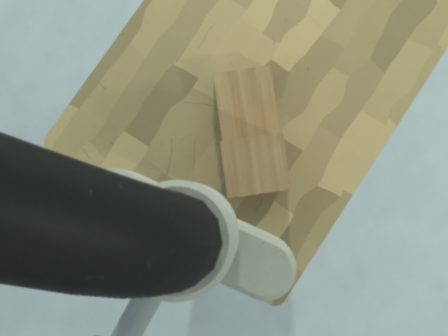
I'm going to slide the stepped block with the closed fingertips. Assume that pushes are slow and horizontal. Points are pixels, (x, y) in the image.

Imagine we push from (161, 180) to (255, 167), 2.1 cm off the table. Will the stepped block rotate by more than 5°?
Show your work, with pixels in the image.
In the image, it goes mostly right.
The center of mass is at (252, 148).
The push's line passes below the center of mass.
Pushing right, below the center of mass, turns it counterclockwise.
Answer: Yes.
